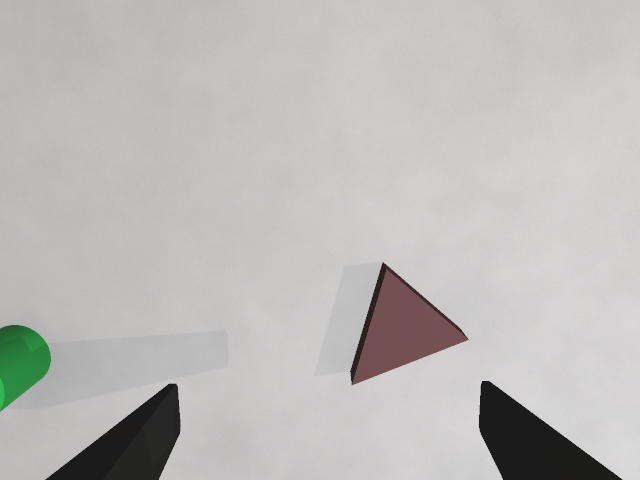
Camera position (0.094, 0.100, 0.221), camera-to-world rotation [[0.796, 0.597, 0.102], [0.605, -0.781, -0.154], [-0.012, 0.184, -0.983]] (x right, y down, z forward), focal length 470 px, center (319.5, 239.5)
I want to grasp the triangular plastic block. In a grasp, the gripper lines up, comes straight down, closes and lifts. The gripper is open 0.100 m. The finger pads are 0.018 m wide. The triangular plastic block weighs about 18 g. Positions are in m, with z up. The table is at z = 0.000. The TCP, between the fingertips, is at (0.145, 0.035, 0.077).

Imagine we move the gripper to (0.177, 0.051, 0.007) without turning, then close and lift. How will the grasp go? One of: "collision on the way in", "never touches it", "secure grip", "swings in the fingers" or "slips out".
secure grip

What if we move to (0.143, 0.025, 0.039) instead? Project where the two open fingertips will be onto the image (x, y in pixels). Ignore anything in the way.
(189, 373) and (429, 371)

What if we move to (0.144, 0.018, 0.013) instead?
(197, 359) and (409, 357)

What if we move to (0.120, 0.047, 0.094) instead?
(114, 358) and (459, 355)

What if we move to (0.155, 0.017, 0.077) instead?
(171, 460) and (465, 458)

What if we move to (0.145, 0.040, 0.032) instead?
(218, 341) and (452, 339)

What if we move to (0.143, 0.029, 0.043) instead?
(192, 369) and (438, 367)
